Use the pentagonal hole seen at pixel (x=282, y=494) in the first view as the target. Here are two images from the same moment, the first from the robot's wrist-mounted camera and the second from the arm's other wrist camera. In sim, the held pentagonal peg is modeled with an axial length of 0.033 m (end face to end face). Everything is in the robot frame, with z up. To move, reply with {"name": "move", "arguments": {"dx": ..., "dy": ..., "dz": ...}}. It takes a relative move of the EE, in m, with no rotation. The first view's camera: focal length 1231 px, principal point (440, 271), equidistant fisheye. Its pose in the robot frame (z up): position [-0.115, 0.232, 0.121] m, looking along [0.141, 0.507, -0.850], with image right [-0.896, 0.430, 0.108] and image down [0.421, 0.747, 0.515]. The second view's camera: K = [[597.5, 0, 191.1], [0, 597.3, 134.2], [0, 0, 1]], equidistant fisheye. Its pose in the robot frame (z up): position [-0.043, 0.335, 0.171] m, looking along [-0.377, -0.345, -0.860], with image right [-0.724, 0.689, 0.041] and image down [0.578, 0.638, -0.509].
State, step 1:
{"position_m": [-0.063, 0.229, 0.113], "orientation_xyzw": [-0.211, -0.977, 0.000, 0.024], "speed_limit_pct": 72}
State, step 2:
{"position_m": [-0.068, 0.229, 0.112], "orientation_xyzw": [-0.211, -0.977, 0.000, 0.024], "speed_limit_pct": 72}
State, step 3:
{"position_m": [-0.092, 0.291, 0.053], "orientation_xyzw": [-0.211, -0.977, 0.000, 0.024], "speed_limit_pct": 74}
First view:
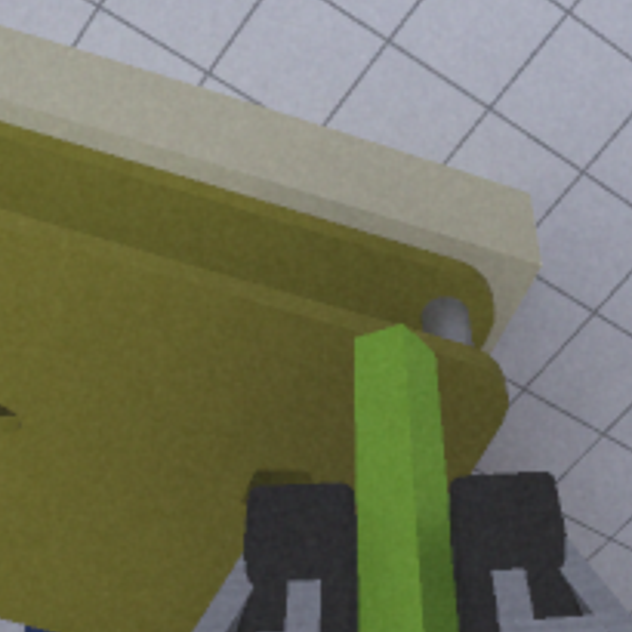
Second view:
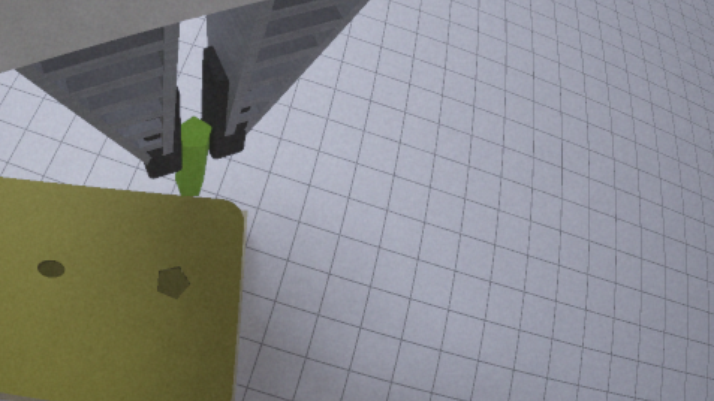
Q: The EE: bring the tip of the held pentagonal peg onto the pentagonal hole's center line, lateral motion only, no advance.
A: {"name": "move", "arguments": {"dx": 0.020, "dy": 0.015, "dz": -0.003}}
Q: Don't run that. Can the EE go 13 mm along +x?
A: {"name": "move", "arguments": {"dx": 0.013, "dy": 0.000, "dz": 0.000}}
